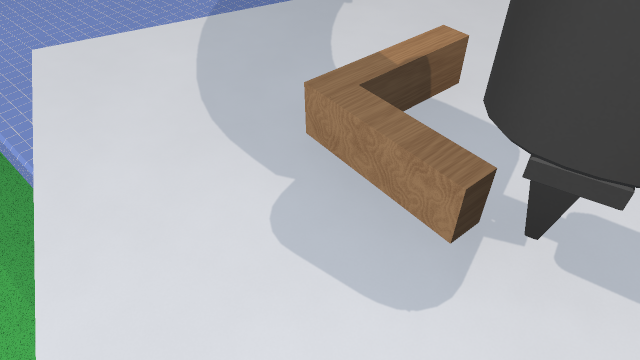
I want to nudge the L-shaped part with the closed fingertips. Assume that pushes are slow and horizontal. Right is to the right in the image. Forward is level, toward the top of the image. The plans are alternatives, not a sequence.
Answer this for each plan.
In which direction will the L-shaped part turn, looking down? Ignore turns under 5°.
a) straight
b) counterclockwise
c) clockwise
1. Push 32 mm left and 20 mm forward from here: c
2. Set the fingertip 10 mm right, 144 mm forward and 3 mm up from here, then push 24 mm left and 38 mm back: a
